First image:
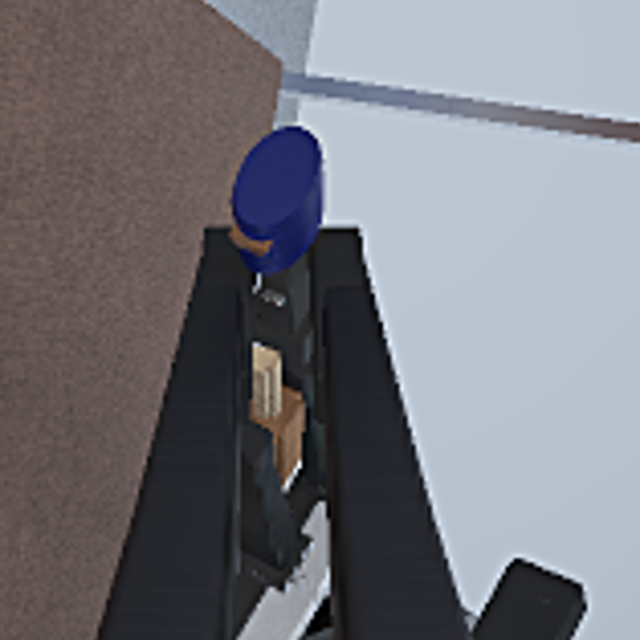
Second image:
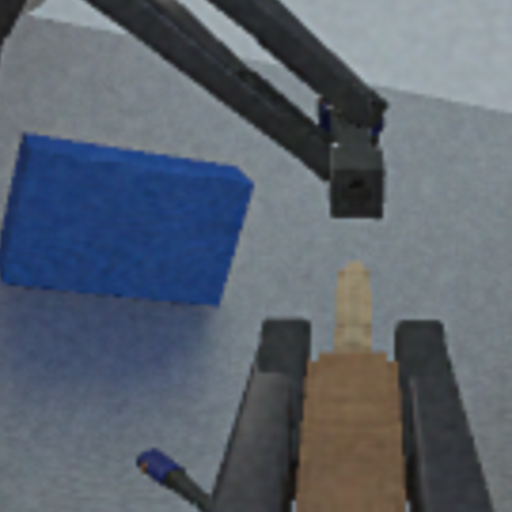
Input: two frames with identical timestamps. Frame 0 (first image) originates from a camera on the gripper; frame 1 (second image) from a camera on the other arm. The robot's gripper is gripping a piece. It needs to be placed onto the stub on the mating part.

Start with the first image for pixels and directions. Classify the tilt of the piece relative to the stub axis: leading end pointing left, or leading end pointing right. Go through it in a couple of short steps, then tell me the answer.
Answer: Leading end at (291, 326)
50 mm back along its center line: (279, 206)
If it were straight, that would be at (293, 199)
The difference has a component of 13.8 px left
At about 7.91 px/mm, that's 13.8 / 7.91 = 1.7 mm
Its back end leans asin(1.7 / 50) = 2° that way, so its leading end points right
=> Right
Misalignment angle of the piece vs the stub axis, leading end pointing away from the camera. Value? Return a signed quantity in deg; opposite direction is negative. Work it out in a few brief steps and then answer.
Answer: If it were straight, the piece would be seen about 19° from end-on
It's seen about 18° from end-on
Its back end leans 19 - 18 = 1° toward the camera, so its leading end points away from the camera
=> 1
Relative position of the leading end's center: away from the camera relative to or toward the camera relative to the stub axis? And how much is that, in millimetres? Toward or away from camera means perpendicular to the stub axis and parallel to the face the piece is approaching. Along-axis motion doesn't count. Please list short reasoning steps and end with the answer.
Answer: The first image: leading end at (291, 326), stub at (265, 358)
The second image: leading end at (357, 194), stub at (353, 276)
Let g be the gap along the axis, d the offset away from the first image's camera, and s the offset to the right in the first image
s ≈ 4.6 mm
In the first image it looks 5.1 mm out along the axis: 0.3 g + 0.95 d - 0.03 s = 5.1
In the second image it looks 15.7 mm out along the axis: 0.46 g - 0.45 d + 0.77 s = 15.7
Solving: g = 24.3 mm, d = -2.2 mm
=> Toward, 2.2 mm
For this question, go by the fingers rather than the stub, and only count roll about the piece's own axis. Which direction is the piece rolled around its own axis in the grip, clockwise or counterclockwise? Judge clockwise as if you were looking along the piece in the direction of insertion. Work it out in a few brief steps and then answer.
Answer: Across its leading end, its midline runs from (263, 313) to (319, 339)
Square in the fingers, that would run from (259, 326) to (322, 325)
So it's rolled about 27° clockwise
=> Clockwise
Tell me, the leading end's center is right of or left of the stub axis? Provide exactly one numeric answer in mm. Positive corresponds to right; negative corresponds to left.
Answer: 4.6
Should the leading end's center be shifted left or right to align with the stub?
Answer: Left
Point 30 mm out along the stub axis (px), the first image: (262, 303)
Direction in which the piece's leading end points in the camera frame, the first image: [0.01, 0.51, 0.86]
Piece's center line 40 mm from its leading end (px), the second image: (352, 128)
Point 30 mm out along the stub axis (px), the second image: (354, 207)
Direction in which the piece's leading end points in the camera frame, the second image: [0.06, 0.32, -0.95]
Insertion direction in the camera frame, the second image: [0.02, 0.34, -0.94]
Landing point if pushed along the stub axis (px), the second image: (356, 250)
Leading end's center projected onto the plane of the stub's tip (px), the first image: (290, 368)
